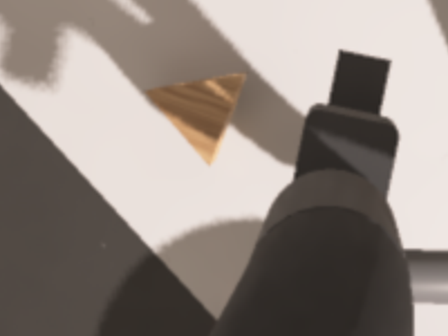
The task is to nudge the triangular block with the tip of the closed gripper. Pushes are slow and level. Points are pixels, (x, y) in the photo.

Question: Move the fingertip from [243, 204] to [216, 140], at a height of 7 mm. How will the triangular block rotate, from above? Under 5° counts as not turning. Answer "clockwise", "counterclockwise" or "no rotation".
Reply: clockwise
